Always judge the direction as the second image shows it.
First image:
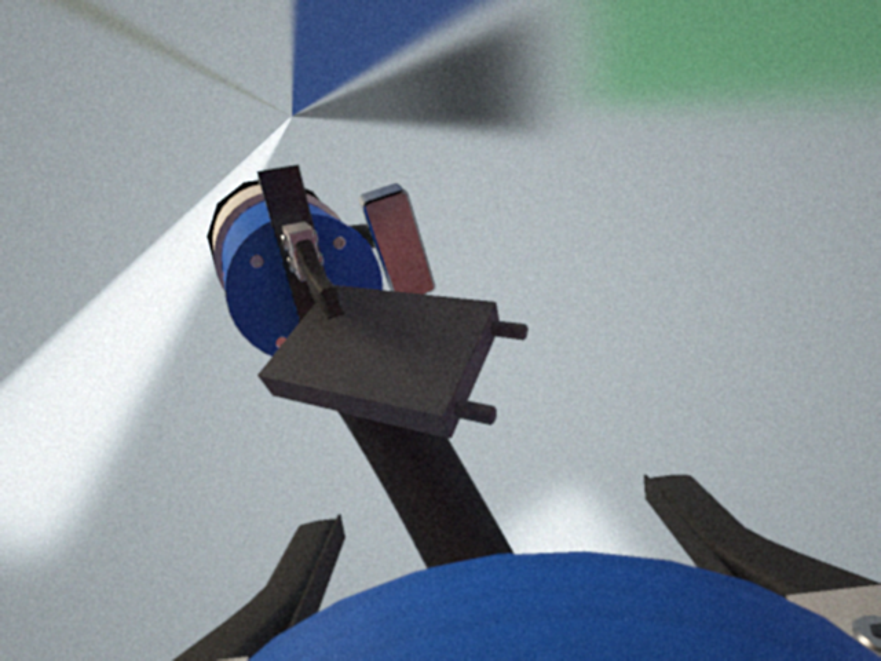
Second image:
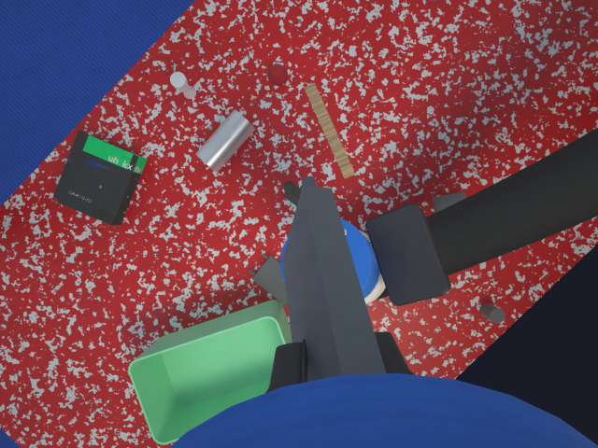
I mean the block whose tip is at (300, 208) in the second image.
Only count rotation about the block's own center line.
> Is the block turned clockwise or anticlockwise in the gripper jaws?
Clockwise

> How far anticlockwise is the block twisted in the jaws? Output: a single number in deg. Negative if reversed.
-19.0
